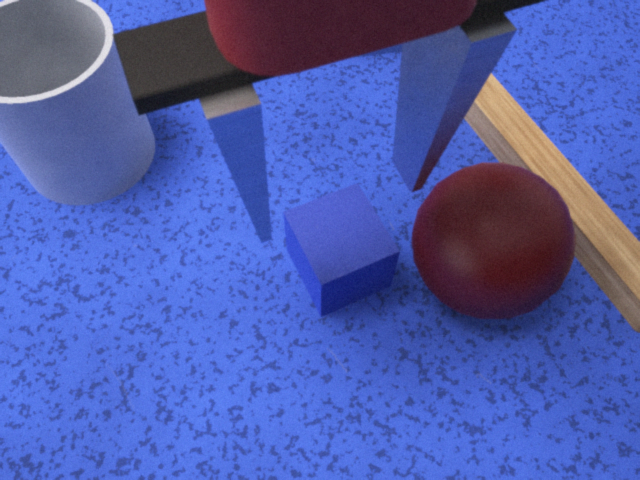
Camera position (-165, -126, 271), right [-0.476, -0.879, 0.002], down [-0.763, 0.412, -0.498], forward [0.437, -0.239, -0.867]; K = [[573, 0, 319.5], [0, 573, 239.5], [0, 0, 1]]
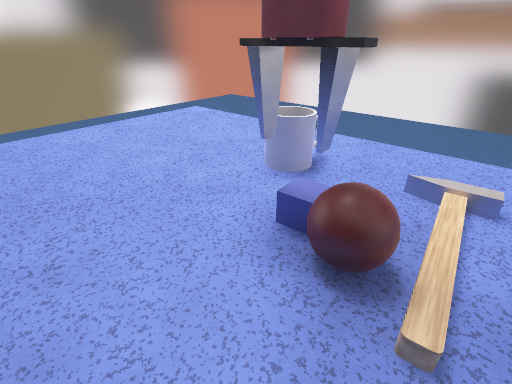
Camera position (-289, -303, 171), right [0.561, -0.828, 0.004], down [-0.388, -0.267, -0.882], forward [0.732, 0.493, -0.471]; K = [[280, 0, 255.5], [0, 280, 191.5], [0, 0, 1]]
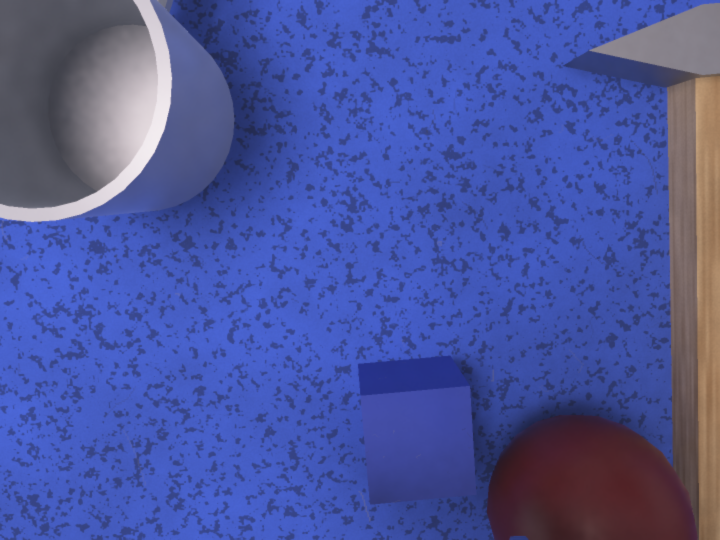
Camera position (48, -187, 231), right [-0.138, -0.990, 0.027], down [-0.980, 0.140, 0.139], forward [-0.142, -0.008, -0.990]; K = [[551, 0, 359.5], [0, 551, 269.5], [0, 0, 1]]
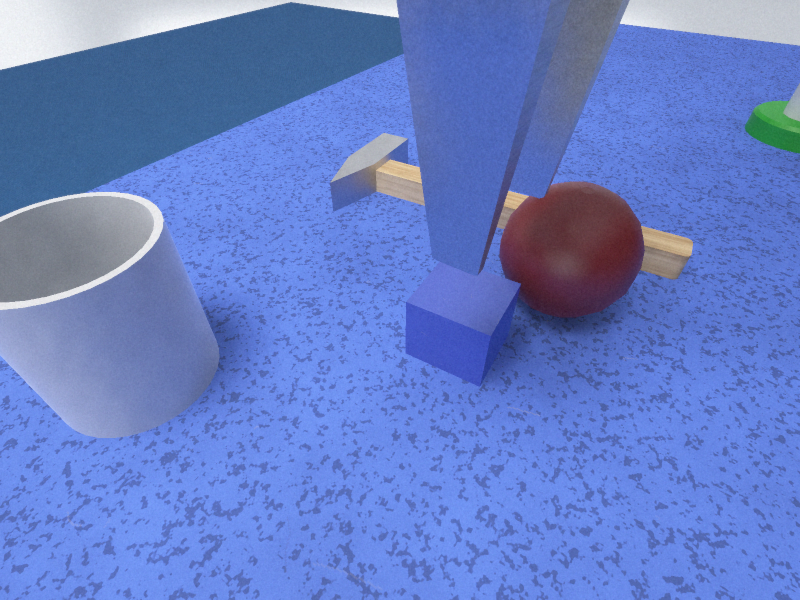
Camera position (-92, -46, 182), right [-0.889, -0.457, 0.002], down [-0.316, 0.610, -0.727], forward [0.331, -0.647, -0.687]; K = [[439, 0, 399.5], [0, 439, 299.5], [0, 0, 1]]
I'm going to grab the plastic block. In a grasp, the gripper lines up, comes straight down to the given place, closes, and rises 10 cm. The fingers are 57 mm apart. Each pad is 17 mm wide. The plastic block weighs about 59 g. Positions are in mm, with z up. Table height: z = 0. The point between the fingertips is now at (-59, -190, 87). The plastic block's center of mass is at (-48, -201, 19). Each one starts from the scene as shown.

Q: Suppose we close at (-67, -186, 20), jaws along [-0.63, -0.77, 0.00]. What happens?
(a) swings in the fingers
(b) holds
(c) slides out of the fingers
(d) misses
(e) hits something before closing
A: c

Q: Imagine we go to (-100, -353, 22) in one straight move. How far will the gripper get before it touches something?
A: About 40 mm

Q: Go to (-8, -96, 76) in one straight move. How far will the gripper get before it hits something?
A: All the way

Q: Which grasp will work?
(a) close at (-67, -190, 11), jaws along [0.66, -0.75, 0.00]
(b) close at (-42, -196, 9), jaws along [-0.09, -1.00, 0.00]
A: (b)

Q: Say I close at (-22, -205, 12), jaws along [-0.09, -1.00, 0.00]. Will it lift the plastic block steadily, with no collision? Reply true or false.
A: true

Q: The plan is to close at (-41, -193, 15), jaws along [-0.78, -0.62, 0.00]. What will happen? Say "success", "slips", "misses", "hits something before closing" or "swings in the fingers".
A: hits something before closing
